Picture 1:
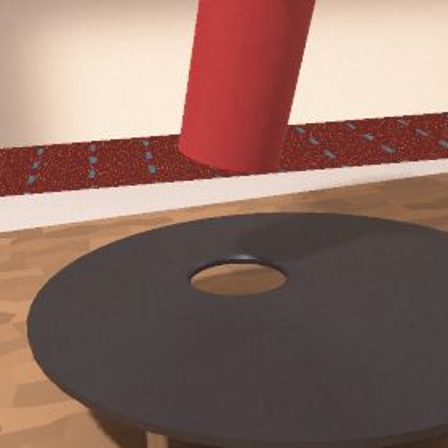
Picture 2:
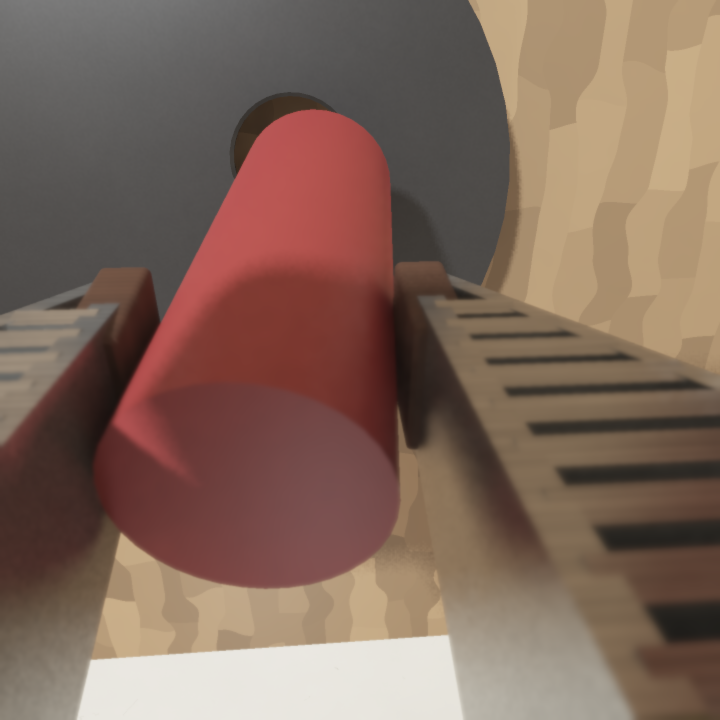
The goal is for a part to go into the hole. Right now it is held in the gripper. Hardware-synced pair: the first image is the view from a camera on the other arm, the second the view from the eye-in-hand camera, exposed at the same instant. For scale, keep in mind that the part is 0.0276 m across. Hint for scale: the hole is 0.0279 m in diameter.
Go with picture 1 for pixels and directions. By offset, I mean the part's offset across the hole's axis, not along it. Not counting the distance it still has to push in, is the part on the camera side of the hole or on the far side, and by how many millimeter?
On the far side, 4.7 mm.
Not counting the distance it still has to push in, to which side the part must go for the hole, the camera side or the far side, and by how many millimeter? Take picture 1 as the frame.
To the camera side, 4.7 mm.
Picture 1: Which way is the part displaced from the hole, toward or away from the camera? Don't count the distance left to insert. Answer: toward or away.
away
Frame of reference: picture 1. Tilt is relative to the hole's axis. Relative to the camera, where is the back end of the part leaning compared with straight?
Toward the camera
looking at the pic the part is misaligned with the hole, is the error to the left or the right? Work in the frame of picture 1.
to the left
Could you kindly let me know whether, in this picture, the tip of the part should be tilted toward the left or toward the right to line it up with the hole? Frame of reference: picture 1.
The tip should be tilted toward the right.
